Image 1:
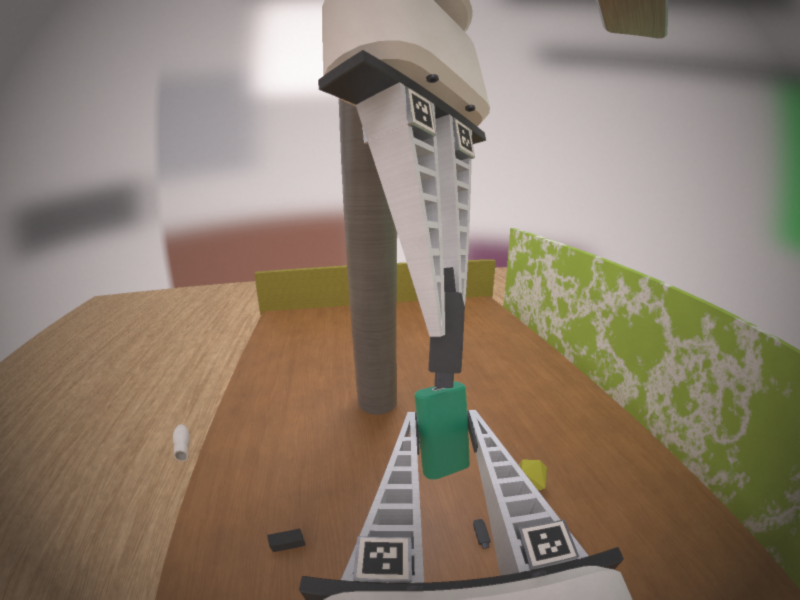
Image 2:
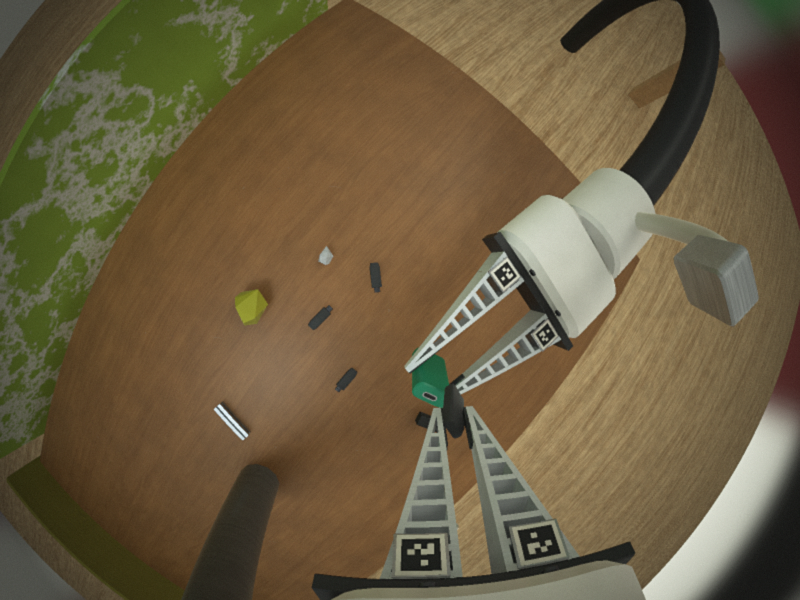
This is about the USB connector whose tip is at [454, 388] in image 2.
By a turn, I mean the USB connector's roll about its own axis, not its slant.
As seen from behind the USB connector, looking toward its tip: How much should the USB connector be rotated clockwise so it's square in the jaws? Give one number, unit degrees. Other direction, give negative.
31
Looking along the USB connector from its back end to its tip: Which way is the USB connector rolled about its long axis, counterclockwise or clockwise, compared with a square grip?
Counterclockwise
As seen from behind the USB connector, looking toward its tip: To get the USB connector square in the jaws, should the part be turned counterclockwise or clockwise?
Clockwise
